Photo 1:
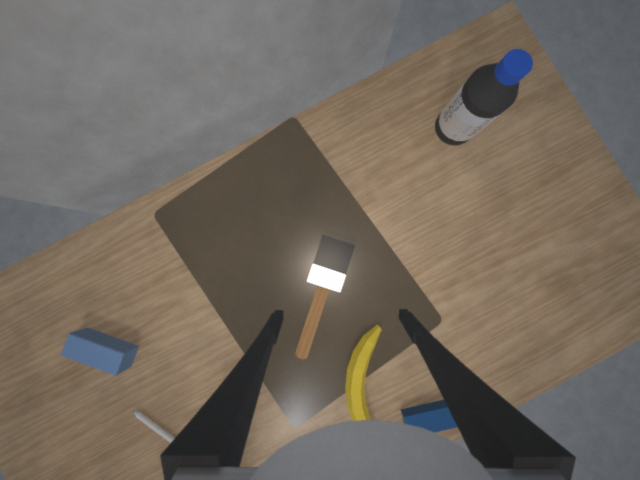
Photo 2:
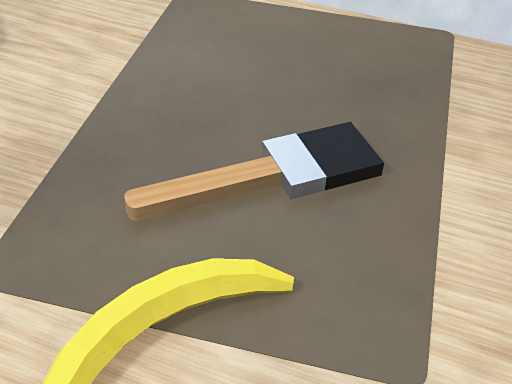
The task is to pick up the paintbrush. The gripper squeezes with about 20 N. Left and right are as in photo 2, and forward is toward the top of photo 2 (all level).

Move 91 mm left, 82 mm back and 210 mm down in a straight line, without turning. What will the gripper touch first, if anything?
The banana
